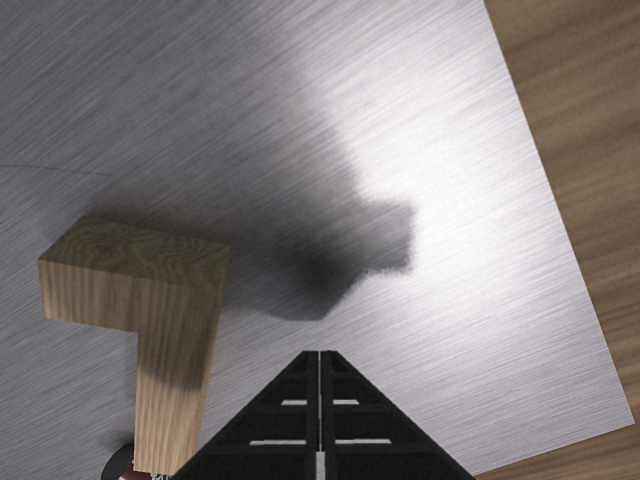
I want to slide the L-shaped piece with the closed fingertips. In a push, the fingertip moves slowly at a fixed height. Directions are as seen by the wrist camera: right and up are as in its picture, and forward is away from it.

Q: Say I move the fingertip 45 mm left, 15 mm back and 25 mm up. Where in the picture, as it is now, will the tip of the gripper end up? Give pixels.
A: [150, 282]

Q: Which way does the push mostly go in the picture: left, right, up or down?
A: left

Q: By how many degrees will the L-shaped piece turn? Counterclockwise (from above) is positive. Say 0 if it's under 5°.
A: 32

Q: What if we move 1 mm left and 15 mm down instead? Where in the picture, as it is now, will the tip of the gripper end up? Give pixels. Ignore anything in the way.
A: [316, 406]
